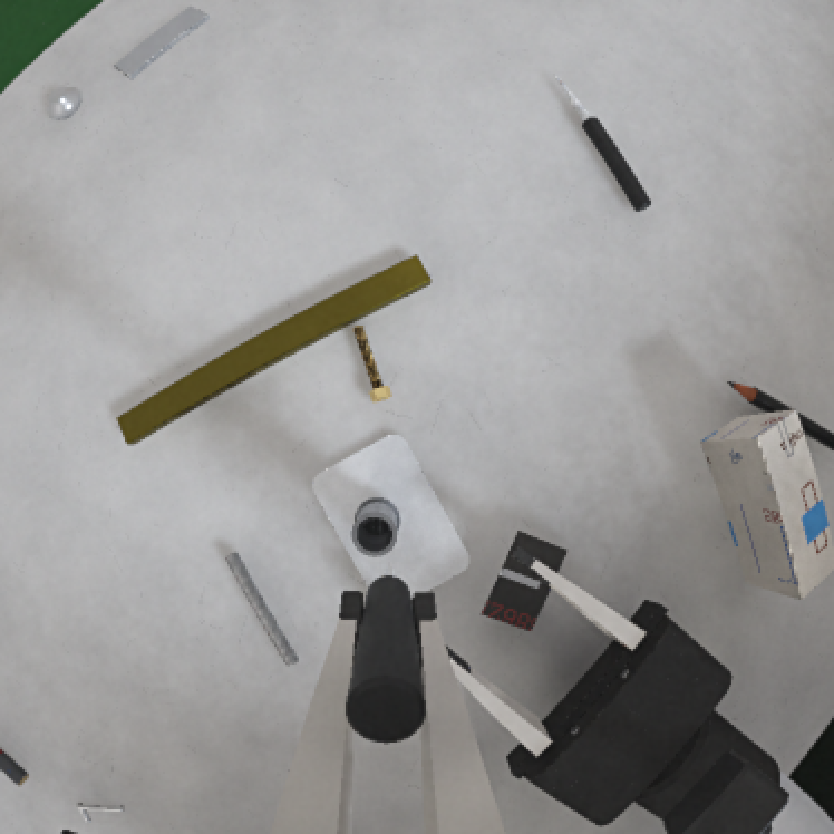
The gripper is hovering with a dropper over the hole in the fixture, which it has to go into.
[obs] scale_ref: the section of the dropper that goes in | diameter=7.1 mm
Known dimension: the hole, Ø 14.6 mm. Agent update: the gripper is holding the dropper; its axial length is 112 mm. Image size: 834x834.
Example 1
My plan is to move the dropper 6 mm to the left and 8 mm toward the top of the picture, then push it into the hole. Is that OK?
Yes. It's already straight, so go ahead.
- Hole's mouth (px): (374,534)
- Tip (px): (389,563)
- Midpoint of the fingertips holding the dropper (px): (388,610)
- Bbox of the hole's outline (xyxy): [356, 516, 392, 551]
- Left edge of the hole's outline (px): (356,534)
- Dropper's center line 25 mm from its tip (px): (389,580)
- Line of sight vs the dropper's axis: 12°
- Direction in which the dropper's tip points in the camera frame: [-0.02, 0.08, 1.00]
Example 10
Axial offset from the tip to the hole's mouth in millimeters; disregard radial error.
Hard to tell when looking along the axis: roughly 6 to 27 mm. A side view would settle it.
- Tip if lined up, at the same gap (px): (372,542)
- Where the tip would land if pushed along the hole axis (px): (389,553)
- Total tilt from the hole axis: 0°
